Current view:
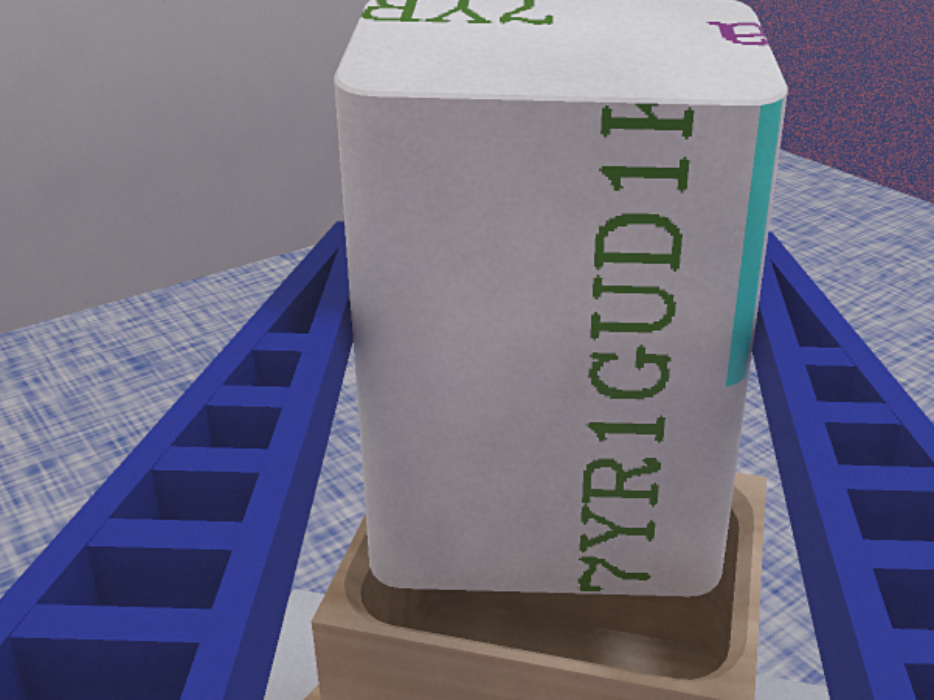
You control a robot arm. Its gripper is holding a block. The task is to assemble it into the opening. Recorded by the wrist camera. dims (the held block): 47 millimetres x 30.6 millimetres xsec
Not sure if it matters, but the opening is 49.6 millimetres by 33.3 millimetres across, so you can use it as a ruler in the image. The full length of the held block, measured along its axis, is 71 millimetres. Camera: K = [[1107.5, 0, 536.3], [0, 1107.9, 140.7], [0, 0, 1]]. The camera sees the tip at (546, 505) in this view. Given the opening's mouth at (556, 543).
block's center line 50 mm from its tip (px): (555, 201)
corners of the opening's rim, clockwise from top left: (424, 440), (742, 488), (727, 676), (345, 605)
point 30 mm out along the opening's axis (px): (558, 367)
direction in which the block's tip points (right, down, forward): [-0.02, 0.89, 0.46]
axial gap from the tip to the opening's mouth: 3.5 mm
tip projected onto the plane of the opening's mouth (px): (546, 523)
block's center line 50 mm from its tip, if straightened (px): (547, 192)
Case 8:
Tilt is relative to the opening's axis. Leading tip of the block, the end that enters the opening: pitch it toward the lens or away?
Toward the lens
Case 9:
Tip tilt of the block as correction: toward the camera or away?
As correction, the tip should be tilted 3° toward the camera.
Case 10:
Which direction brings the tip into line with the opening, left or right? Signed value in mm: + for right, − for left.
1.5
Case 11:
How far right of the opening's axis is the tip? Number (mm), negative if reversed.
-1.5
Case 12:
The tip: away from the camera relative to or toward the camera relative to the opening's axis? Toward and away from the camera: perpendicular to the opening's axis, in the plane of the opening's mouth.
away
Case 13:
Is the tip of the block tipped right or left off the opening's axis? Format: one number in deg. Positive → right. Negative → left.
-1
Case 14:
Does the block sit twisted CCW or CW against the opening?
It sits twisted 12° CCW.
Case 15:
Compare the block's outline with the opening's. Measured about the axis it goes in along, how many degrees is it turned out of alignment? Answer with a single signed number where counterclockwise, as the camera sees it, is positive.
+12 degrees
